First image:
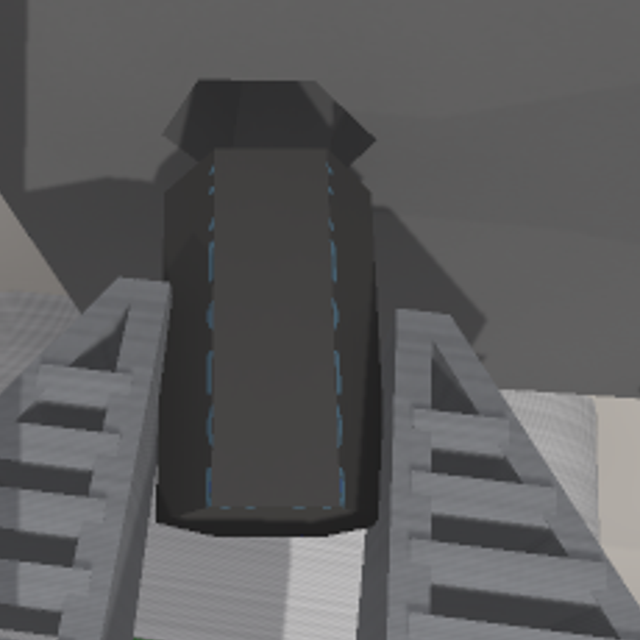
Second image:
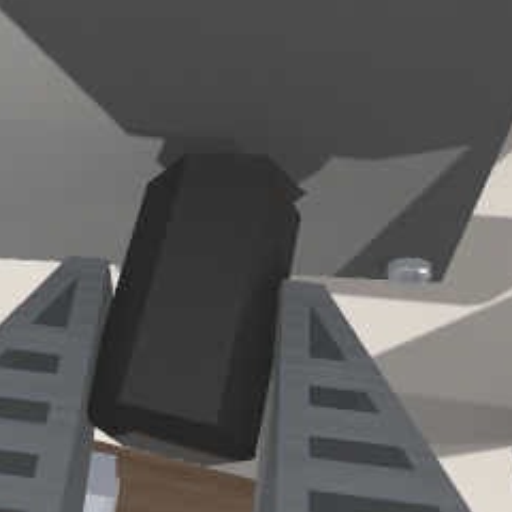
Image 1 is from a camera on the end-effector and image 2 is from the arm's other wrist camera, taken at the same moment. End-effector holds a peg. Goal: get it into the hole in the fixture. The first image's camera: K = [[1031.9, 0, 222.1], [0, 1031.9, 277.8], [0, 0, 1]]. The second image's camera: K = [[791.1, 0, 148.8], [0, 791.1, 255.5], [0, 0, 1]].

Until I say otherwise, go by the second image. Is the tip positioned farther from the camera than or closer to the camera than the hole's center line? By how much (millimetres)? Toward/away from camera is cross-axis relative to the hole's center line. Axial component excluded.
3.8 mm closer

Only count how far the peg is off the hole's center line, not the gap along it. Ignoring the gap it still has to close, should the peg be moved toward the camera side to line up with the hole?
No

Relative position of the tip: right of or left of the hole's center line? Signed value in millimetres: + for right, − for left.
-0.4

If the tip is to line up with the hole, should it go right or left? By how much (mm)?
0.4 mm right

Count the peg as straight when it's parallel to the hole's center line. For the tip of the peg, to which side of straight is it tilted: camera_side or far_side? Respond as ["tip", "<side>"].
["tip", "far_side"]

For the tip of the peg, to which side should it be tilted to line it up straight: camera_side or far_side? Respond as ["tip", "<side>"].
["tip", "camera_side"]

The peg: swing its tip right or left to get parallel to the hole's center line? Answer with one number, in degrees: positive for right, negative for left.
-6.9

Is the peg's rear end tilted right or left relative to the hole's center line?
left

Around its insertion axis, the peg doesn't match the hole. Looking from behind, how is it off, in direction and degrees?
Clockwise by 8.1°

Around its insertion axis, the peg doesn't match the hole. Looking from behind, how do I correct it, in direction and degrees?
Counter-clockwise by 8.1°
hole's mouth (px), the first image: (267, 137)
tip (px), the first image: (267, 192)
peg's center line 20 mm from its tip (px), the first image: (270, 401)
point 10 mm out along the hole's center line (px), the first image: (254, 233)
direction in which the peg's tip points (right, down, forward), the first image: [0.00, -0.93, 0.37]
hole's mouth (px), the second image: (228, 190)
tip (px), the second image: (223, 199)
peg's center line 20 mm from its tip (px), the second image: (186, 347)
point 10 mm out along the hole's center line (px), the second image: (221, 260)
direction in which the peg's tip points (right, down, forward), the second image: [0.25, -0.85, 0.46]
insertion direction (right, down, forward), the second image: [0.13, -0.90, 0.42]
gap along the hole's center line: 3.6 mm
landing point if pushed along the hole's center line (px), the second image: (226, 174)
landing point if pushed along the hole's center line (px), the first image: (271, 159)
